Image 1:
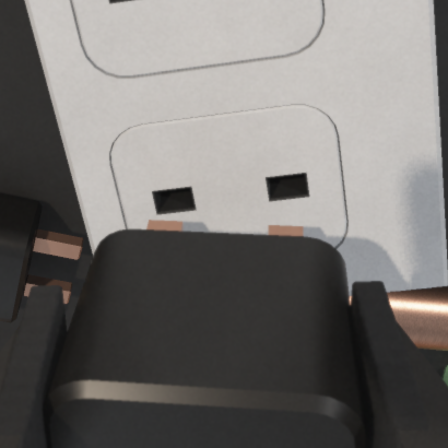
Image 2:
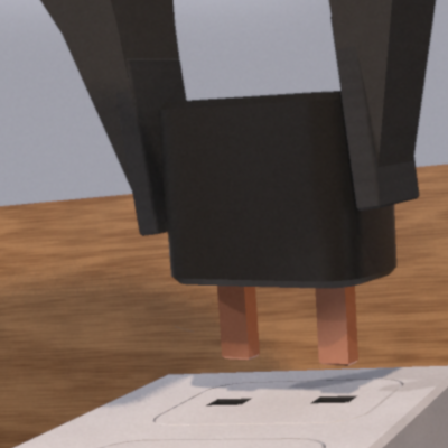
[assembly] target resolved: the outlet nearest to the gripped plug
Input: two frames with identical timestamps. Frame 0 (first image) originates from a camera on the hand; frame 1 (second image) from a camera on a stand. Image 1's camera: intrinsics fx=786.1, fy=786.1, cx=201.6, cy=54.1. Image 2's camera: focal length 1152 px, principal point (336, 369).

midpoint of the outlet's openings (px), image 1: (230, 194)
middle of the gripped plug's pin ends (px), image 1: (225, 230)
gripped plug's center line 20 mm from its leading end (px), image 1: (217, 305)
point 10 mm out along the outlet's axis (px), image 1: (230, 225)
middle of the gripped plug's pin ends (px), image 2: (288, 360)
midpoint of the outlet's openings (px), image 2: (280, 400)
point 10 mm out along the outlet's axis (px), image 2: (274, 350)
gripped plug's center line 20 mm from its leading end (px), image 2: (282, 257)
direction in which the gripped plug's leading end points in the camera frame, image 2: [0.05, 0.98, 0.21]
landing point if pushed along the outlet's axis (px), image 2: (293, 396)
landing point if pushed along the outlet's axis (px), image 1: (225, 207)
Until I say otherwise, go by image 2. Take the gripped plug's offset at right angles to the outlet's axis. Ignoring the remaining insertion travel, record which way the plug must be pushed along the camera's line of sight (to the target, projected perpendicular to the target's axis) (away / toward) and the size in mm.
Toward, 2.2 mm
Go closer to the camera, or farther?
Closer.
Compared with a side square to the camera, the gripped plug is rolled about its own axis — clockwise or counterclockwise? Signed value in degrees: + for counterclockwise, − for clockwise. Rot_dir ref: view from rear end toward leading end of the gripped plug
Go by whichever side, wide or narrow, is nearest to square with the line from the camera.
-31.4
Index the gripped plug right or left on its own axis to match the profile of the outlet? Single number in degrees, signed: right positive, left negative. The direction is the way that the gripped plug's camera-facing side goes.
8.6
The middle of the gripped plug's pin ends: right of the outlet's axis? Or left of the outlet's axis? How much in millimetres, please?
2.4 mm right
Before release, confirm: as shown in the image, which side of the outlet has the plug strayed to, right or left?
Right
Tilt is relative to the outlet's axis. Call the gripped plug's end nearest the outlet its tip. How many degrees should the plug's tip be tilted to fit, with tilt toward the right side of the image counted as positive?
3.0°
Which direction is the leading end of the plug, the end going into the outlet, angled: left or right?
left
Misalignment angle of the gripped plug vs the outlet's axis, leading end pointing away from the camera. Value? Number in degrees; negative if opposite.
1.1
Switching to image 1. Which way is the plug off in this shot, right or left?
It's off to the left.
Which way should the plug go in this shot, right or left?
It should go right.
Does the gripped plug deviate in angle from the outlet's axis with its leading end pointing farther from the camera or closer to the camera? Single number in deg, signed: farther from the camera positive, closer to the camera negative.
-0.7
